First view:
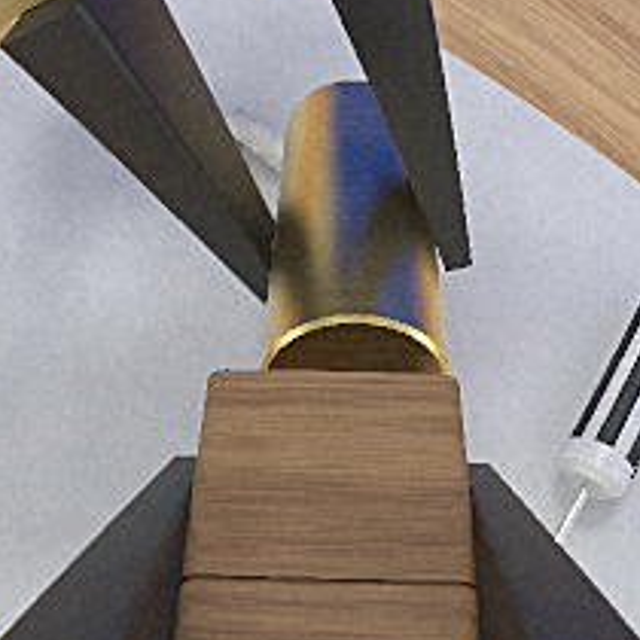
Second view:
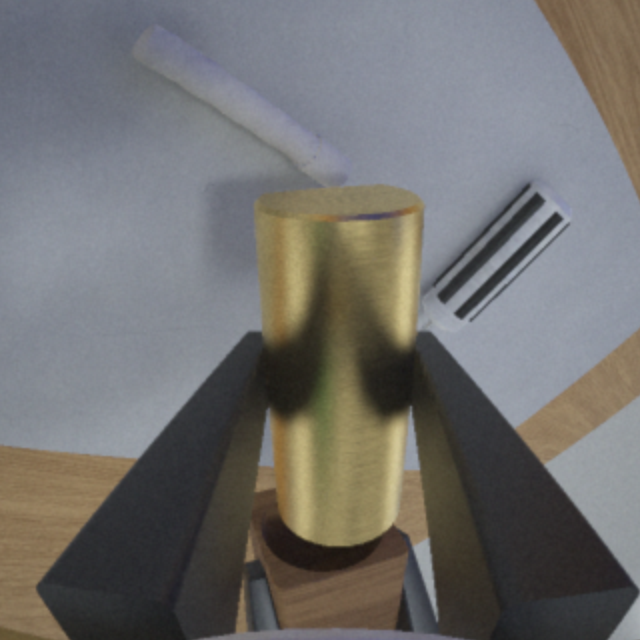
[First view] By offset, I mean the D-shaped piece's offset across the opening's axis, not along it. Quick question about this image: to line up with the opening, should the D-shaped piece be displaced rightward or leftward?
It should be displaced leftward.

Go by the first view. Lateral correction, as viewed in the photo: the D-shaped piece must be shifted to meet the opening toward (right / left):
Left

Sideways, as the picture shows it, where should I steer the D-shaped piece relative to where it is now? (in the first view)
Further left

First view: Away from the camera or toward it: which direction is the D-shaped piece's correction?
Away from the camera.

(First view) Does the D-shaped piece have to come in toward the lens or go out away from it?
out
